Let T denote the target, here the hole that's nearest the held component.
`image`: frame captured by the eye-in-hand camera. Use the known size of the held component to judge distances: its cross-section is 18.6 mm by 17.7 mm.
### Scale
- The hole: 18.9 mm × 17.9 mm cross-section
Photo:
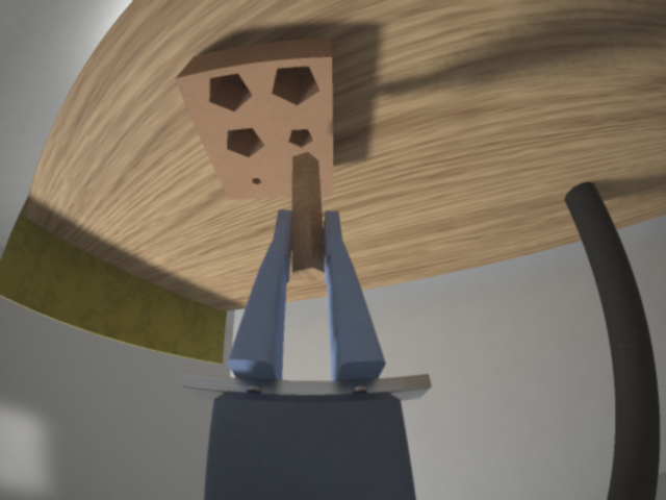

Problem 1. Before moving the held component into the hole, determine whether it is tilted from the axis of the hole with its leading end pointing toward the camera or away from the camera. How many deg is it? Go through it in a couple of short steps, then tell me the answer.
Leading end at [304, 161]
50 mm back along its center line: [306, 221]
If it were straight, that would be at [301, 221]
The difference has a component of 0.0 px toward the camera
At about 0.93 px/mm, that's 0.0 / 0.93 = 0.0 mm
Its back end leans asin(0.0 / 50) = 0° that way
Answer: 0°
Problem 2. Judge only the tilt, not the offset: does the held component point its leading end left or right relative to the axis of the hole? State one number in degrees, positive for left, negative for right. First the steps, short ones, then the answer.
Leading end at [304, 161]
50 mm back along its center line: [306, 221]
If it were straight, that would be at [301, 221]
The difference has a component of 4.9 px right
At about 1.7 px/mm, that's 4.9 / 1.7 = 2.9 mm
Its back end leans asin(2.9 / 50) = 3° that way, so its leading end points left
Answer: 3
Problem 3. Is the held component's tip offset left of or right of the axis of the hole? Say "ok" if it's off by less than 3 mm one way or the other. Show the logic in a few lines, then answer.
Leading end at [304, 161], hole at [301, 138]
Gap along the axis ≈ 26.0 mm
Pushed straight in, it lands at [306, 137]
Its miss has a component of 5.2 px right
Scale that way ≈ 1.33 px/mm
Offset = 5.2 / 1.33 = 3.9 mm
Answer: Right
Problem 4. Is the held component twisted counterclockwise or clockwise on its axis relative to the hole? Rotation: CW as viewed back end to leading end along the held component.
Counterclockwise
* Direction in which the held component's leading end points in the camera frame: [-0.08, -0.89, 0.45]
